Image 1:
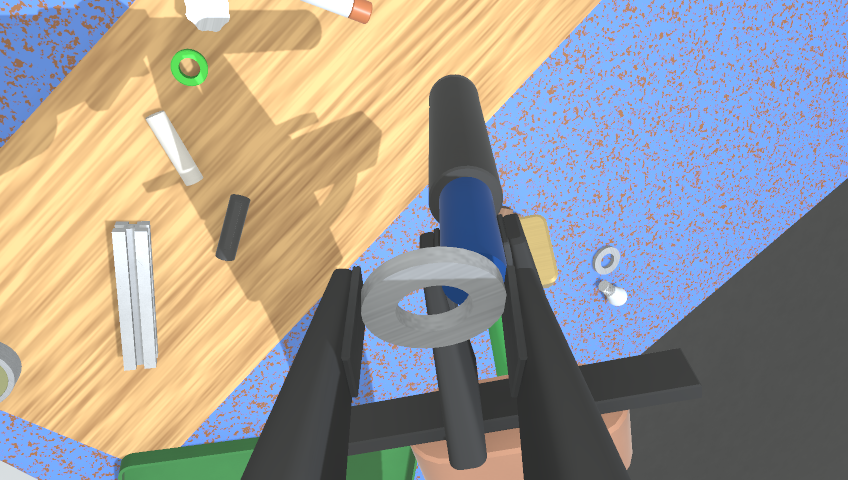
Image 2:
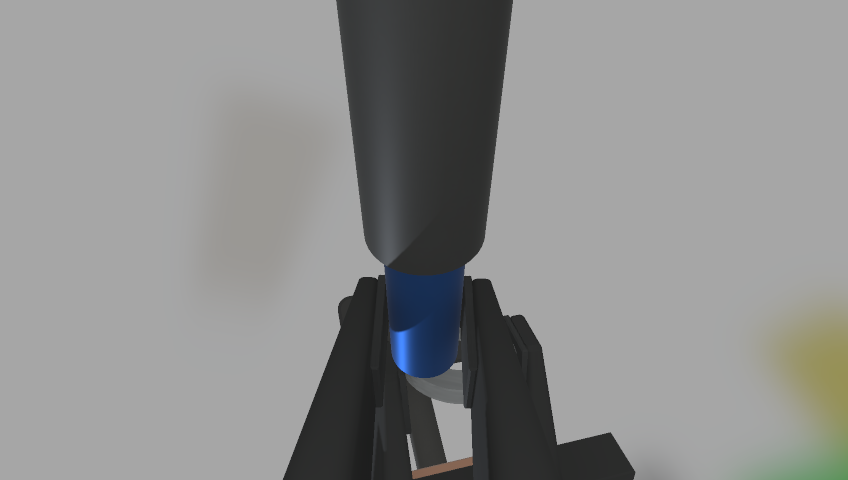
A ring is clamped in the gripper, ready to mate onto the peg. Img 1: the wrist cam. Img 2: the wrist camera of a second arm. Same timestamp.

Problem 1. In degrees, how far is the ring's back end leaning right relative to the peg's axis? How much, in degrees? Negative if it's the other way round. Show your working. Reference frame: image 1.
Leading end at [432, 293]
10 mm back along its center line: [438, 334]
If it were straight, that would be at [432, 325]
The difference has a component of 4.7 px right
At about 5.26 px/mm, that's 4.7 / 5.26 = 0.9 mm
Its back end leans asin(0.9 / 10) = 5° that way, so its leading end points left
Final answer: 5

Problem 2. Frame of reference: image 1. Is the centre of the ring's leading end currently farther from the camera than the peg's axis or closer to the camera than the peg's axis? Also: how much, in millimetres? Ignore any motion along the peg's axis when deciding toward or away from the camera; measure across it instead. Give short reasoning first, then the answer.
Leading end at [432, 293], peg at [475, 280]
Gap along the axis ≈ 9.5 mm
Pushed straight on, it lands at [432, 266]
Its miss has a component of 16.6 px closer to the camera
Scale that way ≈ 3.7 px/mm
Offset = 16.6 / 3.7 = 4.5 mm
Final answer: closer, 4.5 mm

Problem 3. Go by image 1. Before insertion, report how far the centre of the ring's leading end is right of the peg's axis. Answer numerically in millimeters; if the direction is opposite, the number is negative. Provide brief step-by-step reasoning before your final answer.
Leading end at [432, 293], peg at [475, 280]
Gap along the axis ≈ 9.5 mm
Pushed straight on, it lands at [432, 266]
Its miss has a component of 42.0 px left
Scale that way ≈ 4.53 px/mm
Offset = 42.0 / 4.53 = 9.3 mm
Final answer: -9.3

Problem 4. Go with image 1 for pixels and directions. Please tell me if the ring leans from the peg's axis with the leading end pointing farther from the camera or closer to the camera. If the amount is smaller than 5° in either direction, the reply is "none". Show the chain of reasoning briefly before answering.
Leading end at [432, 293]
10 mm back along its center line: [438, 334]
If it were straight, that would be at [432, 325]
The difference has a component of 11.4 px farther from the camera
At about 4.02 px/mm, that's 11.4 / 4.02 = 2.8 mm
Its back end leans asin(2.8 / 10) = 16° that way, so its leading end points closer to the camera
Final answer: closer

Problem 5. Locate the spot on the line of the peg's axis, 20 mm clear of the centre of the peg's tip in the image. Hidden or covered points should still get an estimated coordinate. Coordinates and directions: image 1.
[482, 342]

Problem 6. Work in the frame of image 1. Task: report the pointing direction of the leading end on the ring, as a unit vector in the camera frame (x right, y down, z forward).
[-0.10, -0.74, 0.67]

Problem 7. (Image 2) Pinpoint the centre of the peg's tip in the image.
[424, 348]

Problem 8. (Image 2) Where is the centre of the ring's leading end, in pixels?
[458, 348]

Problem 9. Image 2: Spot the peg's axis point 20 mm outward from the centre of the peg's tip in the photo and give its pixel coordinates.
[424, 390]

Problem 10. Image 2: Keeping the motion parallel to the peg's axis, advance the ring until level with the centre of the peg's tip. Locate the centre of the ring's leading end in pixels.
[460, 326]

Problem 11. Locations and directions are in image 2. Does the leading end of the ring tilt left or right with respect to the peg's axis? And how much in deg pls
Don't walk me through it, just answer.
right, 1°
